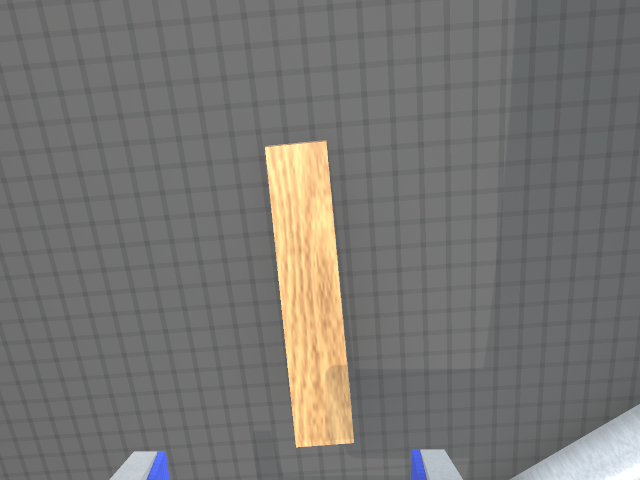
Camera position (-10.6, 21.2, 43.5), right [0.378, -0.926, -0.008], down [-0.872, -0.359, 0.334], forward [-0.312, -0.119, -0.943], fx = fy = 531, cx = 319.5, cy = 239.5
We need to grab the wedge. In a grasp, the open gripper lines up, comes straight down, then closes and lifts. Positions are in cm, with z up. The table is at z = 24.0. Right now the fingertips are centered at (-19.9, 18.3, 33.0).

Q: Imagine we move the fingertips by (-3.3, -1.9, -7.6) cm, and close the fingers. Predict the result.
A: It's held firmly, and lifts cleanly.

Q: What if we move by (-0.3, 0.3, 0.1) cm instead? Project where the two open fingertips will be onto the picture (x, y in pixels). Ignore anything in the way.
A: (151, 477) and (394, 476)
